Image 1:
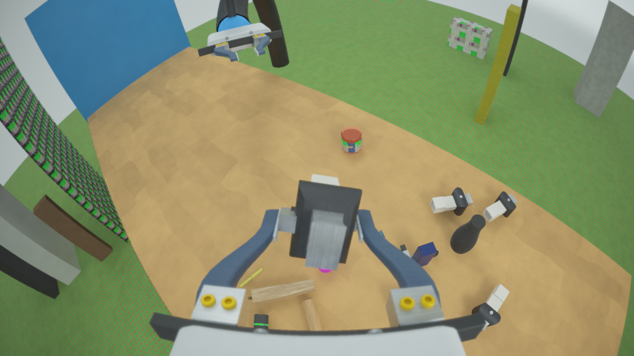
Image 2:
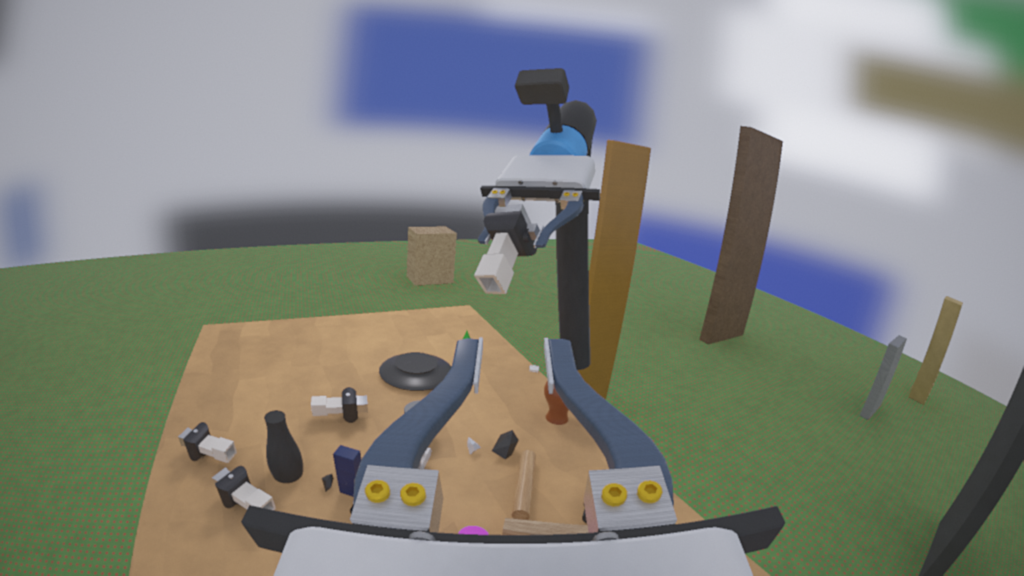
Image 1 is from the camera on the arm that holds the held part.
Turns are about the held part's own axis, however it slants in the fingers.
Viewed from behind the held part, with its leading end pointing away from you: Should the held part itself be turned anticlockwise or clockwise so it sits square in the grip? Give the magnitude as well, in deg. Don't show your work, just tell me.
9 degrees anticlockwise
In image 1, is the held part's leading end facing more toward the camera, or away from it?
away
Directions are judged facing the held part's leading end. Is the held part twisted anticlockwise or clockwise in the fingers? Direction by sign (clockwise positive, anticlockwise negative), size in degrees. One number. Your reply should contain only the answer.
-9
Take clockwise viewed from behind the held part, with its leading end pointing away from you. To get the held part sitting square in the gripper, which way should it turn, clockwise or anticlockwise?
anticlockwise
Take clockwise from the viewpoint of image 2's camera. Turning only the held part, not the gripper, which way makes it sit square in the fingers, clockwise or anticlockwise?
clockwise
